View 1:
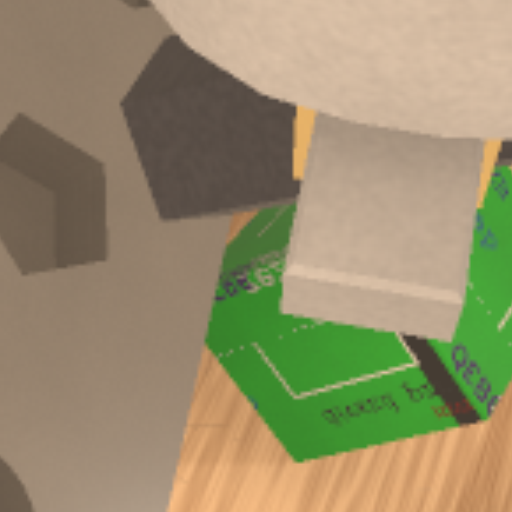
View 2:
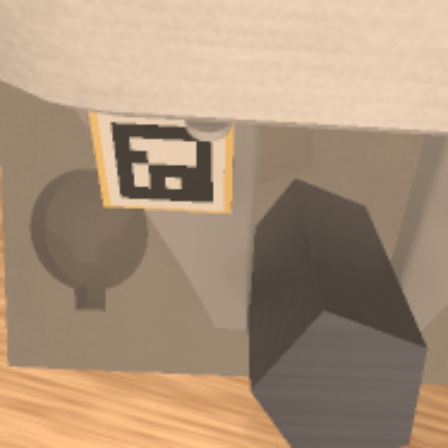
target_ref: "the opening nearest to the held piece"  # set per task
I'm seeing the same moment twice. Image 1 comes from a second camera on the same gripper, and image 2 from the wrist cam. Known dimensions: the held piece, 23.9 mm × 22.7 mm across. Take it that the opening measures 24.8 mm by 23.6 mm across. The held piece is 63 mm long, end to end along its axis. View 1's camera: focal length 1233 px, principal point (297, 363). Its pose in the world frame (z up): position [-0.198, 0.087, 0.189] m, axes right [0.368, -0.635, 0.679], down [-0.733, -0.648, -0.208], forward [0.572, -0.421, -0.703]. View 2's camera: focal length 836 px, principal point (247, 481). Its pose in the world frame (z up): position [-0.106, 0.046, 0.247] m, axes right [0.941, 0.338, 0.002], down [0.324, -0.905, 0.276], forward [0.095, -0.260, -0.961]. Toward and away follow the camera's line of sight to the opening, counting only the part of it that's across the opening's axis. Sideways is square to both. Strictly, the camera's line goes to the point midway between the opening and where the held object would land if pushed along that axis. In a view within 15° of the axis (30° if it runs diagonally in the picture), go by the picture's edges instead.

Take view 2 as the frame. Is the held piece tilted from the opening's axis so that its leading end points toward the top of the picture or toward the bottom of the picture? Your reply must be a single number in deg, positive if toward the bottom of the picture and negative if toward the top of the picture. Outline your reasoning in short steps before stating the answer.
Leading end at (309, 241)
50 mm back along its center line: (333, 351)
If it were straight, that would be at (335, 241)
The difference has a component of 111.3 px toward the bottom of the picture
At about 7.11 px/mm, that's 111.3 / 7.11 = 15.7 mm
Its rear end leans asin(15.7 / 50) = 18° that way, so its leading end points toward the top of the picture
So: -18

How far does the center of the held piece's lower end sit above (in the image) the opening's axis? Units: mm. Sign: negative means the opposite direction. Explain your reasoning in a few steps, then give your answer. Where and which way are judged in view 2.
Leading end at (309, 241), opening at (311, 240)
Gap along the axis ≈ 32.8 mm
Pushed straight in, it lands at (299, 241)
Its miss has a component of 0.3 px toward the bottom of the picture
Scale that way ≈ 4.43 px/mm
Offset = 0.3 / 4.43 = 0.1 mm
So: -0.1

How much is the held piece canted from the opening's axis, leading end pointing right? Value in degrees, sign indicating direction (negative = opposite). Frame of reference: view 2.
0
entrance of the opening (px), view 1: (45, 197)
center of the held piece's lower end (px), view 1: (181, 138)
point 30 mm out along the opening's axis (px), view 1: (171, 126)
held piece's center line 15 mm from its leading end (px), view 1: (284, 115)
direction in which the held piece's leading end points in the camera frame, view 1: [-0.87, 0.09, 0.48]
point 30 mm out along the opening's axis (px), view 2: (322, 241)
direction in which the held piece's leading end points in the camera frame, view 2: [-0.01, -0.56, 0.83]
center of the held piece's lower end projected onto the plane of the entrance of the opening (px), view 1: (41, 214)

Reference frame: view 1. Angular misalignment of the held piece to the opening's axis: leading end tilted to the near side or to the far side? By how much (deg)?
near side, 12°

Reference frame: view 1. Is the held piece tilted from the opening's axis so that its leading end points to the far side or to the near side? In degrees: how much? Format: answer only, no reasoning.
near side, 12°
